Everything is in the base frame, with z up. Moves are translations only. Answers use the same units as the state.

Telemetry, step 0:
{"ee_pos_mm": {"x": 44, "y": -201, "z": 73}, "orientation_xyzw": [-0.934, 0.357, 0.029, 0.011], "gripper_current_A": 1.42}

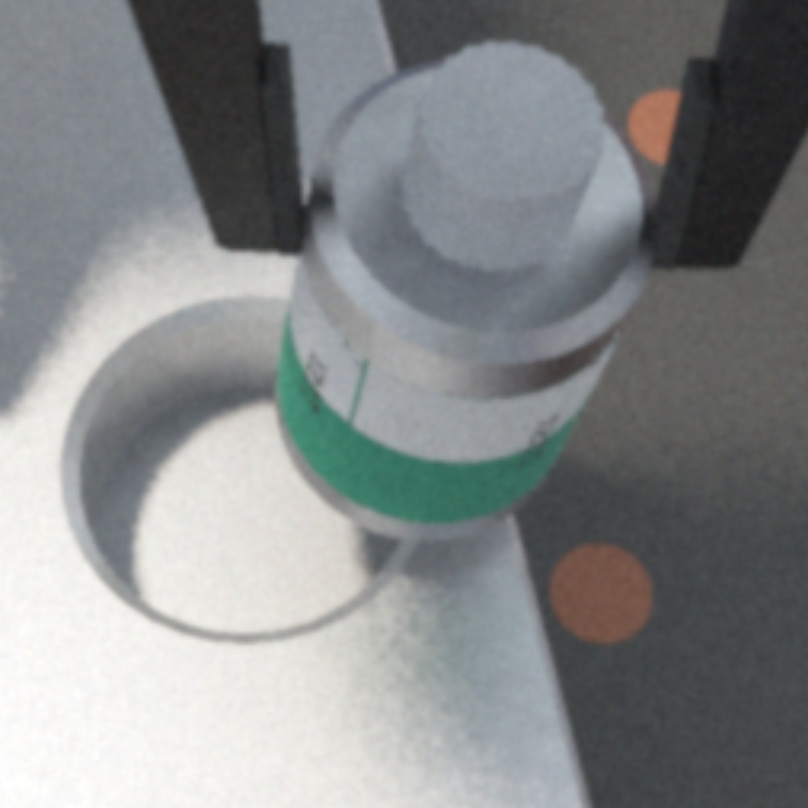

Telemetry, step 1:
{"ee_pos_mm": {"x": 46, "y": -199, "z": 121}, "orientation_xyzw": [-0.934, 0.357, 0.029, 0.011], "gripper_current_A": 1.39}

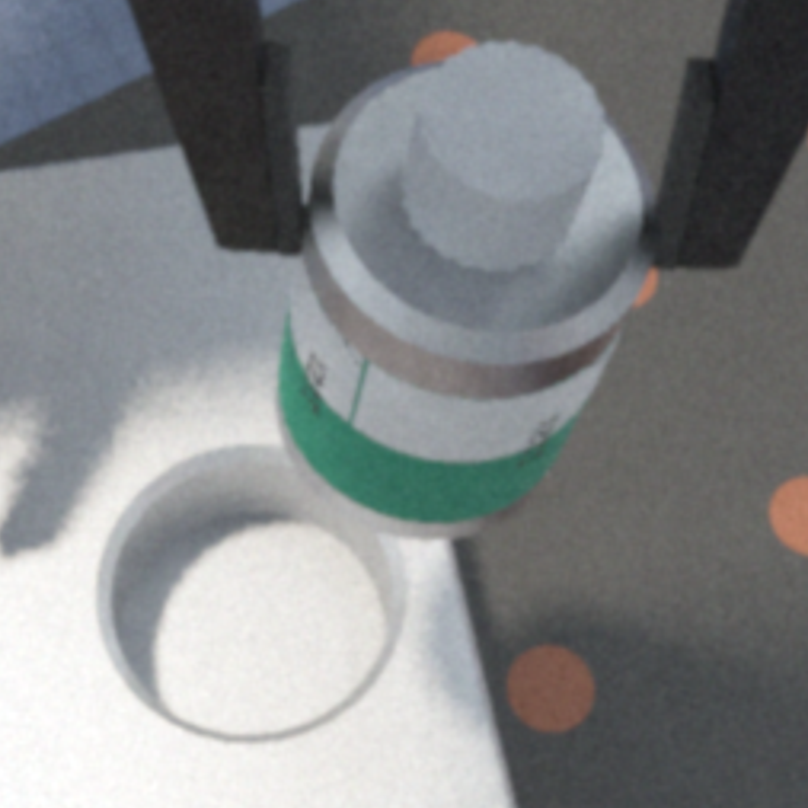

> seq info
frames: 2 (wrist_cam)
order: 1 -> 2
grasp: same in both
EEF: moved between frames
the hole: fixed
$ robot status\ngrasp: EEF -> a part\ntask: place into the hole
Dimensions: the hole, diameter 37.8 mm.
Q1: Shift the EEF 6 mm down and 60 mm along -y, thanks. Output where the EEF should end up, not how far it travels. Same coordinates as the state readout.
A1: {"x": 46, "y": -259, "z": 115}
